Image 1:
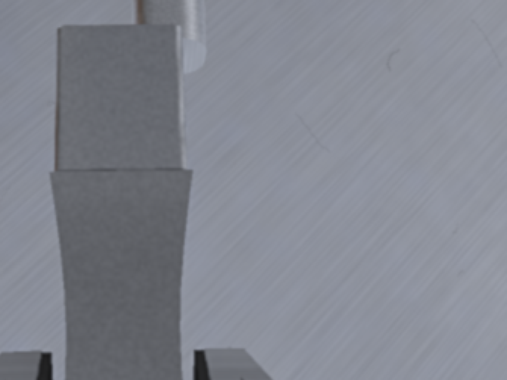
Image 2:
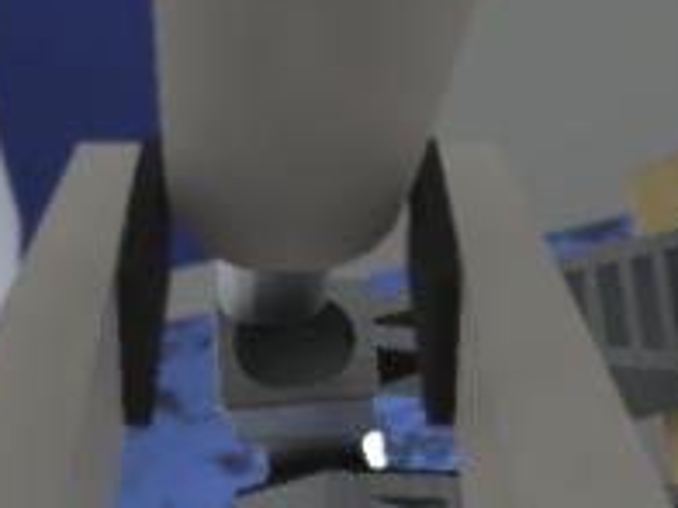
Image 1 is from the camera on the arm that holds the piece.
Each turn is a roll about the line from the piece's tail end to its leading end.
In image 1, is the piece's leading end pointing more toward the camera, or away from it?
Away
